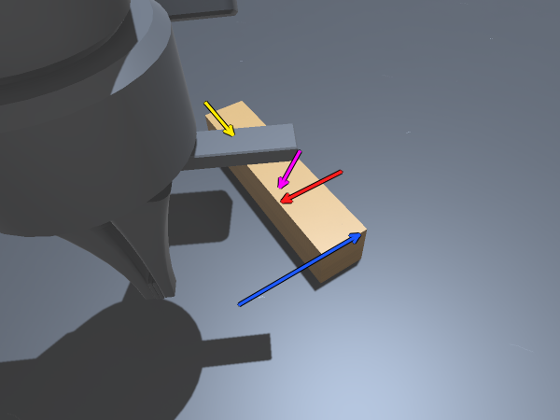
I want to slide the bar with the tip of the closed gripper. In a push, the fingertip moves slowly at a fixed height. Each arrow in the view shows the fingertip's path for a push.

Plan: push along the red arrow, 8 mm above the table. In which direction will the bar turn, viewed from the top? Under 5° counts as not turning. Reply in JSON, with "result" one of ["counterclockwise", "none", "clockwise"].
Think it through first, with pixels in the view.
The push goes from (340, 171) to (282, 201).
In the view, it goes mostly left.
The center of mass is at (276, 180). Projected to the push's height, it's at (277, 188).
The push's line passes below the center of mass.
Pushing left, below the center of mass, turns it clockwise.
Answer: {"result": "clockwise"}
